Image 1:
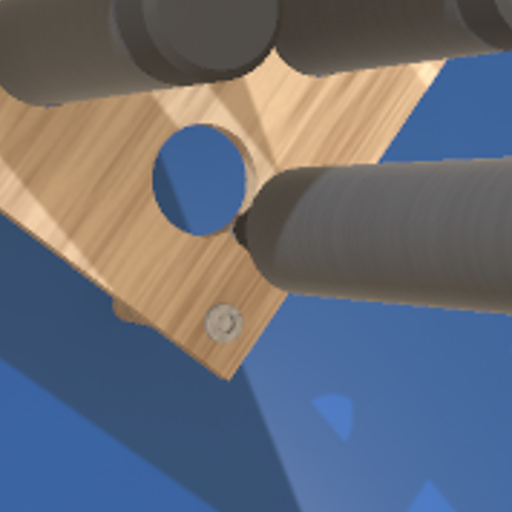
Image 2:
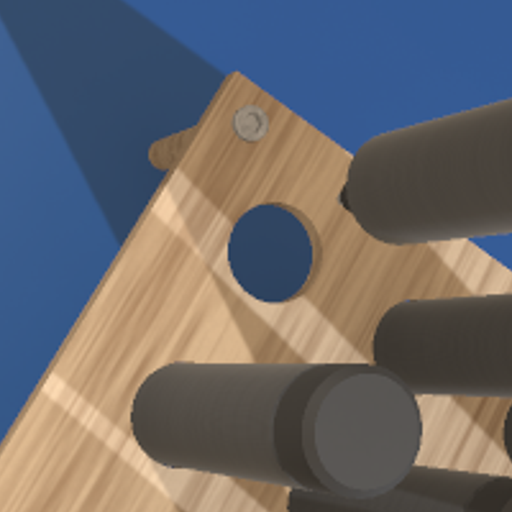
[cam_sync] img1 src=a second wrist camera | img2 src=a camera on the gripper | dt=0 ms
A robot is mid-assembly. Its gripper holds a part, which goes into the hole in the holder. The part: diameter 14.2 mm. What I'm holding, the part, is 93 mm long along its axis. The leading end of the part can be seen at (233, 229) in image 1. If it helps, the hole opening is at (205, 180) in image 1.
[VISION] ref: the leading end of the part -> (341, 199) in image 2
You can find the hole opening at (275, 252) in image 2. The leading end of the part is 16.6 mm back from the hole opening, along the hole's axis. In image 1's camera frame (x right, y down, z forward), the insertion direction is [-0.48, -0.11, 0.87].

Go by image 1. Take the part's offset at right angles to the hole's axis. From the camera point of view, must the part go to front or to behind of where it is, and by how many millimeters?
To behind, 2.9 mm
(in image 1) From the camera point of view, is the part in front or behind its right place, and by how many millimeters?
In front, 2.9 mm
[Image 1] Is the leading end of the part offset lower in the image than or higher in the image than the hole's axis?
Lower
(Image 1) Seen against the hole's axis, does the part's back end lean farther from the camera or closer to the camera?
Farther
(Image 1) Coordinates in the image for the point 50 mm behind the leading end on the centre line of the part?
(462, 235)
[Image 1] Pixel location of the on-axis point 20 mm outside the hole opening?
(268, 180)
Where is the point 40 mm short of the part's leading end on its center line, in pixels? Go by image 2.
(483, 172)
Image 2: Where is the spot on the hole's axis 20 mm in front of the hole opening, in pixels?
(336, 243)
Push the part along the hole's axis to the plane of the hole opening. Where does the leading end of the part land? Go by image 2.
(291, 210)
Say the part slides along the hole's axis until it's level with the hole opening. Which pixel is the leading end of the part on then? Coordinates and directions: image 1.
(183, 226)
